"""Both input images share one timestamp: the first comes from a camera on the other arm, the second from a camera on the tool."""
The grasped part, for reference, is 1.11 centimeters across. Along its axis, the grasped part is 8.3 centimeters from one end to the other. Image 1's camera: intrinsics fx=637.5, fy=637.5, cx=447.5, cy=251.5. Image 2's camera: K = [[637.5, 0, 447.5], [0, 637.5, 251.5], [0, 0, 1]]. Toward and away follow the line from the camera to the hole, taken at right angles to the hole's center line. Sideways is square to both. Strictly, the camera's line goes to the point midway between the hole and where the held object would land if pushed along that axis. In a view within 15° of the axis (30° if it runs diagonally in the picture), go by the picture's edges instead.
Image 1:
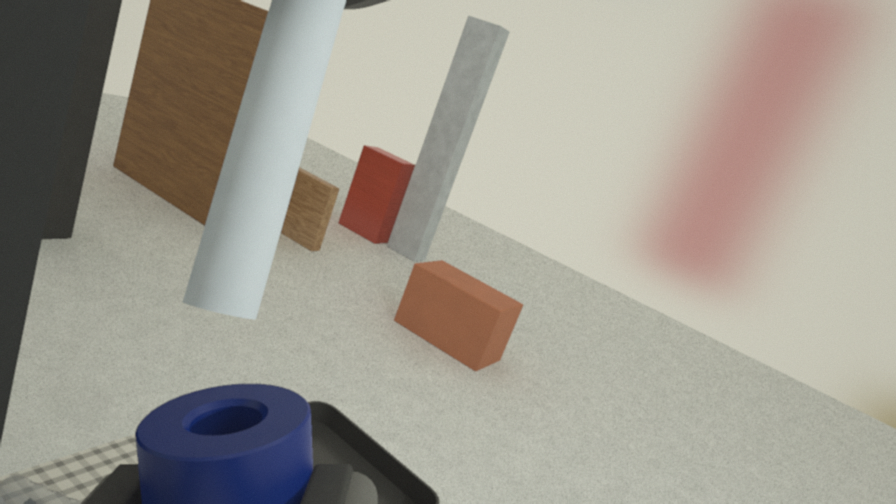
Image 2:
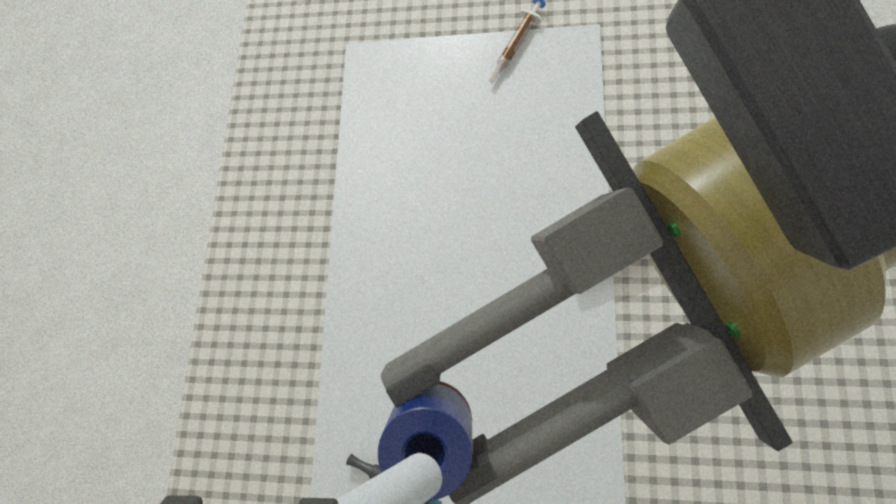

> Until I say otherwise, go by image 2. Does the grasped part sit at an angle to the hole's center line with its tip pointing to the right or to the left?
right
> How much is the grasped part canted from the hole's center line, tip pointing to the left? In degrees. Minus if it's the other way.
-23
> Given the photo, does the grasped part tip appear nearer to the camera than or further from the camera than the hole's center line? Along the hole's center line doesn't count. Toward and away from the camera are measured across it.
nearer
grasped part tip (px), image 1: [219, 310]
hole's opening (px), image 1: [226, 415]
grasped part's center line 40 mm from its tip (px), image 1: [289, 68]
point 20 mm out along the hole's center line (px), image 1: [217, 296]
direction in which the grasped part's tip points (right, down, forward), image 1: [-0.24, 0.96, -0.11]
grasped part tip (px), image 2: [422, 475]
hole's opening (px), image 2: [424, 454]
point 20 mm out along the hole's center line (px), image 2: [418, 483]
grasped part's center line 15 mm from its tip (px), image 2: [392, 495]
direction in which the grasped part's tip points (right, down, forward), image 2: [0.42, 0.02, 0.91]
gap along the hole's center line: 18.2 mm
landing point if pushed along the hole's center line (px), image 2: [427, 450]
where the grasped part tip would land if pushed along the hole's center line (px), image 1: [227, 419]
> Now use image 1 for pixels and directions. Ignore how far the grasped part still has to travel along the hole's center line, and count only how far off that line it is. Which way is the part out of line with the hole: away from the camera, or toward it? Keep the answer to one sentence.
It is out of line toward the camera.
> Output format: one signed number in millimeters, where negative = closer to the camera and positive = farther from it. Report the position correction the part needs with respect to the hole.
1.4
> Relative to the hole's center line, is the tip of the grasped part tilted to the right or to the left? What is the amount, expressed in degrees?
left, 19 degrees
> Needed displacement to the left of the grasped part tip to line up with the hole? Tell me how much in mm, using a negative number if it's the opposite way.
0.2
